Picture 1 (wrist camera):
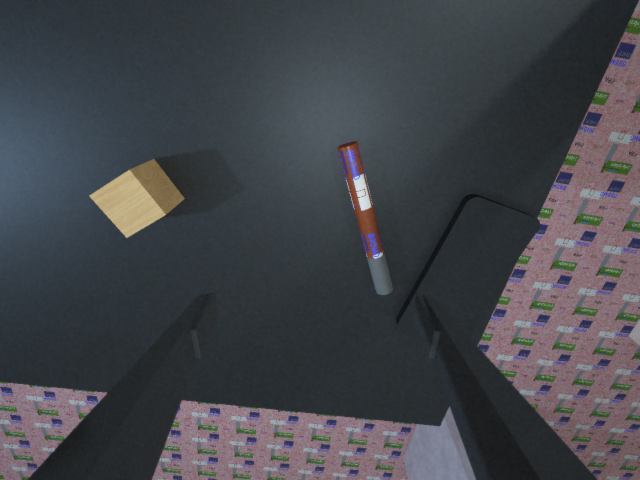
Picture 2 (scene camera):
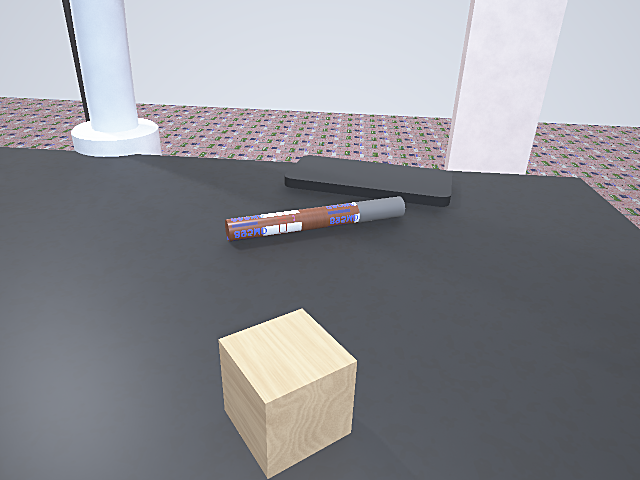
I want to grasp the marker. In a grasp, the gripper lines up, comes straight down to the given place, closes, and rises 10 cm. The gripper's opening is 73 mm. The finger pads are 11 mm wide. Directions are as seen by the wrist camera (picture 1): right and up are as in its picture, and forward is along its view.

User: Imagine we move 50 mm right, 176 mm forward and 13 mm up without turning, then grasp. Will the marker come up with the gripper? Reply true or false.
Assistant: true

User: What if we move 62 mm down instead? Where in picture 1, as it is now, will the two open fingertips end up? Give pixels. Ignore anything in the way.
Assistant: (217, 472) and (413, 472)

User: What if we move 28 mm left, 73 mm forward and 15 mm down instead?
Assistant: (207, 306) and (331, 306)
